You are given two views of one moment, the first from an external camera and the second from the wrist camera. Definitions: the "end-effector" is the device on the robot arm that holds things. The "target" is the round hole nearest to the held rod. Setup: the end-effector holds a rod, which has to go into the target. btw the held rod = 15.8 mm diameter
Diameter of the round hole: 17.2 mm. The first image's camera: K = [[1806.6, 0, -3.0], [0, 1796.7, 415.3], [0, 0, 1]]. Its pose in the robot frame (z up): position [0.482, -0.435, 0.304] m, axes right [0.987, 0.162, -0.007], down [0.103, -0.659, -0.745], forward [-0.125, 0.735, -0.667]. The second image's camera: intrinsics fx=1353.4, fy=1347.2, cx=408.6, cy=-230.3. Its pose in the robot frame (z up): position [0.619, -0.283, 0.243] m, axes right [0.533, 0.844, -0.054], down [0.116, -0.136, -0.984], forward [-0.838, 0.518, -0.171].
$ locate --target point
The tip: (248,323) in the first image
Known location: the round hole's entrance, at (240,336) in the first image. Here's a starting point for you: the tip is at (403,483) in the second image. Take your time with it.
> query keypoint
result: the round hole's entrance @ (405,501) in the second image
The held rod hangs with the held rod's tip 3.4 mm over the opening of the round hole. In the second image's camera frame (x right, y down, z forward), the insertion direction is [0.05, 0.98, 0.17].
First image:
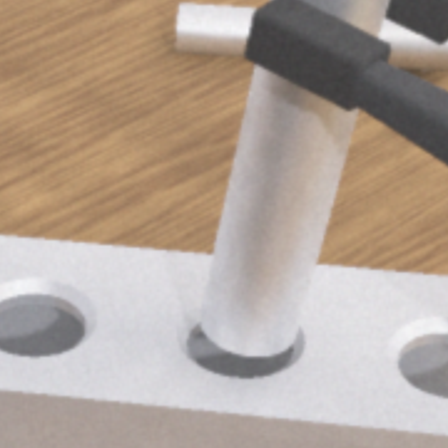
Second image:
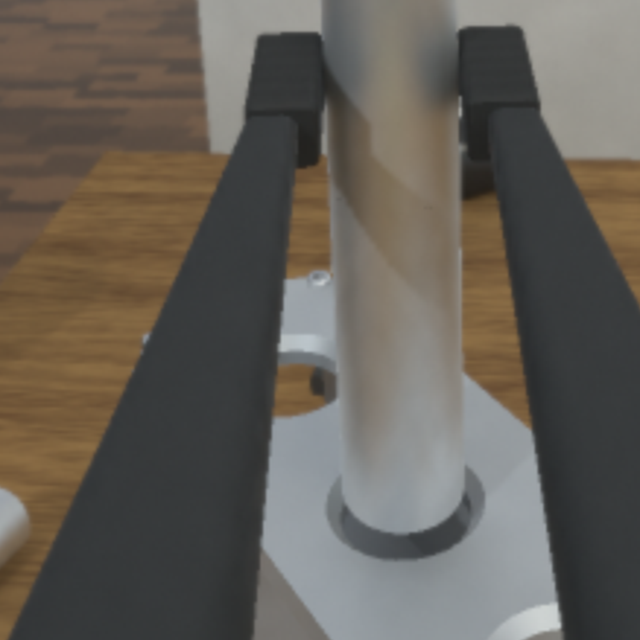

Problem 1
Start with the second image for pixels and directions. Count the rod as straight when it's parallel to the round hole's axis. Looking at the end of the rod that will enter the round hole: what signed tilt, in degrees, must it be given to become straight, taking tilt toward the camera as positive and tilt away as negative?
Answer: 5.8°

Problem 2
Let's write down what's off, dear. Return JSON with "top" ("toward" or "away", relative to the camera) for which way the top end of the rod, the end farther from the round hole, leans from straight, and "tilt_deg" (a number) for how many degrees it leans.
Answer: {"top": "toward", "tilt_deg": 5.8}

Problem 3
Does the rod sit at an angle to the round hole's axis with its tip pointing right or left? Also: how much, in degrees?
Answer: 1.5 degrees left

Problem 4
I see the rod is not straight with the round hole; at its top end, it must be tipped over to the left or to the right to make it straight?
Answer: It must be tipped to the left.

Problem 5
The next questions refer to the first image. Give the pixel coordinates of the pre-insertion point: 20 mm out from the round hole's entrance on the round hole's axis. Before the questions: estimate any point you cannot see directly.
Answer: (251,237)

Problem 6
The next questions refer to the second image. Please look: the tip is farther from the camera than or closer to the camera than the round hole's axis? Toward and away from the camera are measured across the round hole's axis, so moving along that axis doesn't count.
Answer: Closer

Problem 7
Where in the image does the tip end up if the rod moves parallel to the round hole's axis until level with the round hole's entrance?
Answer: (404,507)

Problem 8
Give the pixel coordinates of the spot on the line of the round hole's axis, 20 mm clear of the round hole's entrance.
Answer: (397,361)

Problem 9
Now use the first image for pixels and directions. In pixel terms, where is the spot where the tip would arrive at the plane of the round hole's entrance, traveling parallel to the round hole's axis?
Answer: (246,340)

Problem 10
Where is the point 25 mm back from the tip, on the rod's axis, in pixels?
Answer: (279,200)
